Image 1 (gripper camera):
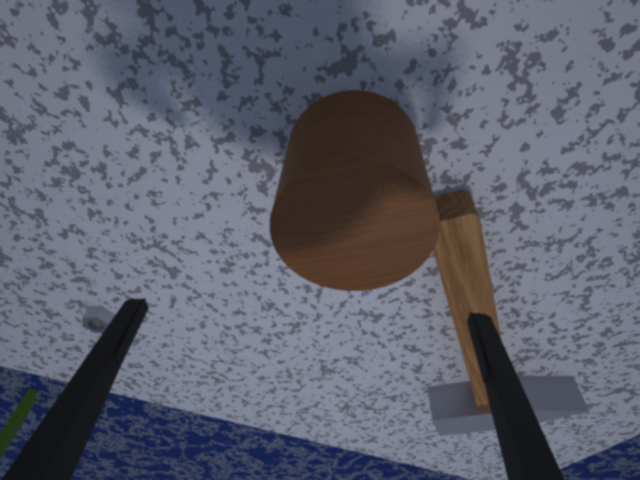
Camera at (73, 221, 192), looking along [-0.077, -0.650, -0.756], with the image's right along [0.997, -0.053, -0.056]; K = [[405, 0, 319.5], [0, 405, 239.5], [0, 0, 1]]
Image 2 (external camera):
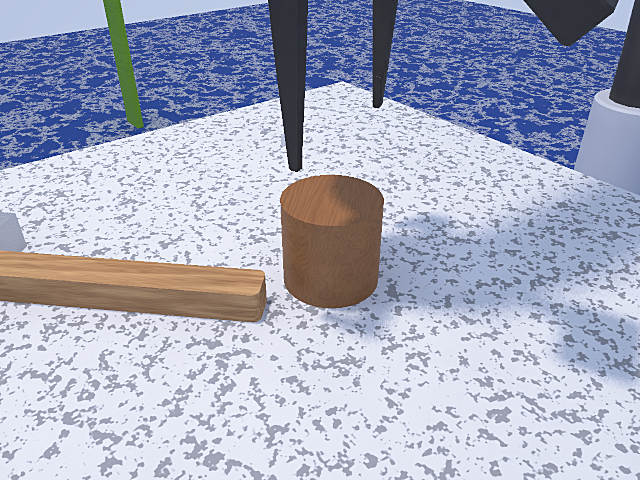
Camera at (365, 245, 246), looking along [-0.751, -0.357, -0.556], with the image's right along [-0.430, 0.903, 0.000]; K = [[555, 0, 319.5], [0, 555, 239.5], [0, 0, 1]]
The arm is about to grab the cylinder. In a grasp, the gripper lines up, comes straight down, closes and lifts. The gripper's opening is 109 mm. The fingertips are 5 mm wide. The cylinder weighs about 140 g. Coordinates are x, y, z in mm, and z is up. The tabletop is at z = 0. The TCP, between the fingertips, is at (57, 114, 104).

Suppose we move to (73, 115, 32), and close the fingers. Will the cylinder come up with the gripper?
Yes.

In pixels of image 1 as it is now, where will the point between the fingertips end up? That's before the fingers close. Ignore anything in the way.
(350, 188)

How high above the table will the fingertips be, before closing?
32 mm

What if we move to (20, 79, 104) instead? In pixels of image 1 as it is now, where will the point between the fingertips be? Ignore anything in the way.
(218, 365)

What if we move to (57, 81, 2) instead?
(324, 210)

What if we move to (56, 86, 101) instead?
(308, 350)

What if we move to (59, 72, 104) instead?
(318, 376)
